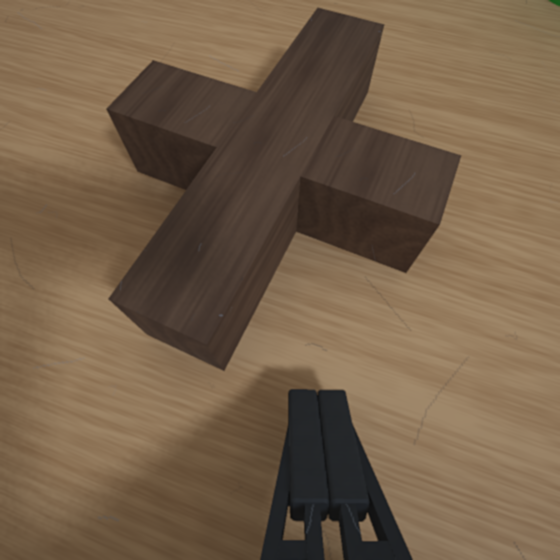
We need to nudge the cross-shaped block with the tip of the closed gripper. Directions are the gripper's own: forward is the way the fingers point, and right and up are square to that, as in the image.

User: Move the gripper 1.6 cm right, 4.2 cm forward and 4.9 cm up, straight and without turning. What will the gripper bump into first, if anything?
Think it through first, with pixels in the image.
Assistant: Path of the gripper's tip: (316, 398) to (364, 183)
Height above the table: 1.0 cm to 2.4 cm
After 5.2 cm, a finger hits the cross-shaped block at (379, 217).
Answer: The cross-shaped block
